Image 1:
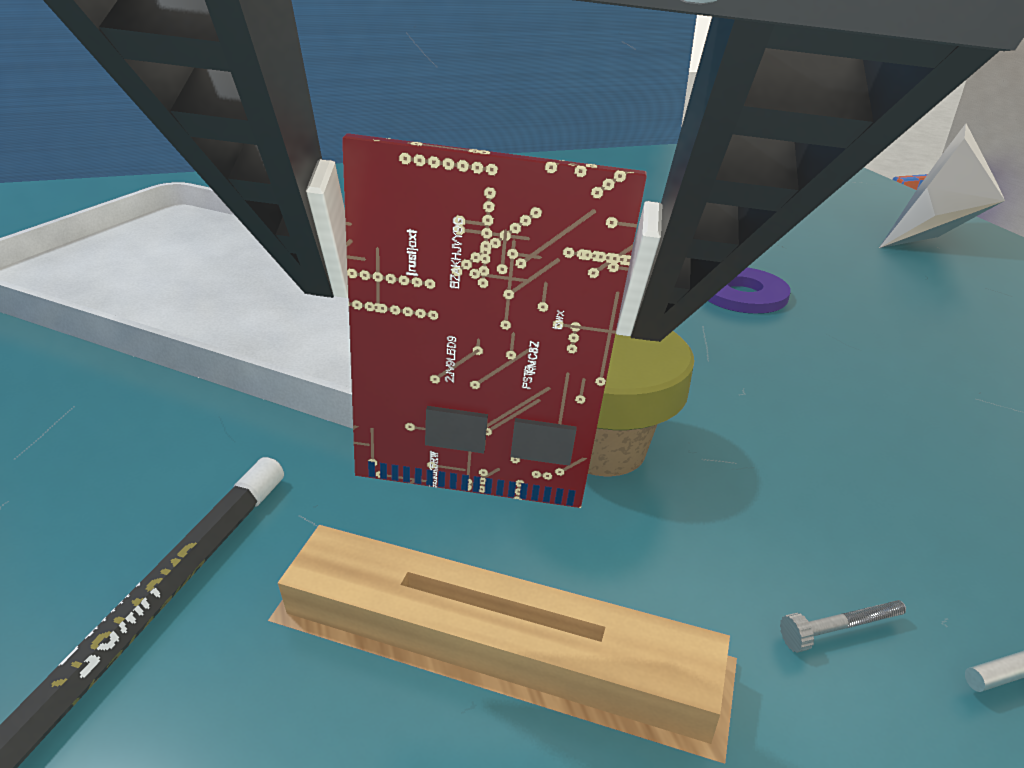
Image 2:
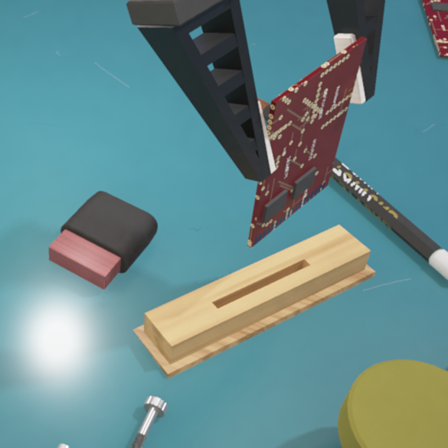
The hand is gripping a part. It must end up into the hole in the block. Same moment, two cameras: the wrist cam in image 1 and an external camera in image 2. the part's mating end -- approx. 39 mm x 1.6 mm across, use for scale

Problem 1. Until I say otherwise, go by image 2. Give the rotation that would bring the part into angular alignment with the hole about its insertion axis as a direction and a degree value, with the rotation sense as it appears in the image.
clockwise 12.2 deg
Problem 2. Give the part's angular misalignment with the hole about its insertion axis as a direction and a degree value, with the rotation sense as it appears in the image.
anticlockwise 12.2 deg
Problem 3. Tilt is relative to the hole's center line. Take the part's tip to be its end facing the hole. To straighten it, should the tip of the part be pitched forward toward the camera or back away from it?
The tip should be pitched forward toward the camera.
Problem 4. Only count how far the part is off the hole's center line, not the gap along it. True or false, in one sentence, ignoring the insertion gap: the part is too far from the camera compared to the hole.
True, it is too far from the camera.
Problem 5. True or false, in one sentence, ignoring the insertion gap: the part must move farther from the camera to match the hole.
False, it must not move farther from the camera.
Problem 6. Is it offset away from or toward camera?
Away
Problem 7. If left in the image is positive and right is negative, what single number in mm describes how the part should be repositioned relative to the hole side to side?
+3.7 mm
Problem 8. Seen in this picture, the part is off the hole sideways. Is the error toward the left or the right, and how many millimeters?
Toward the right, 3.7 mm
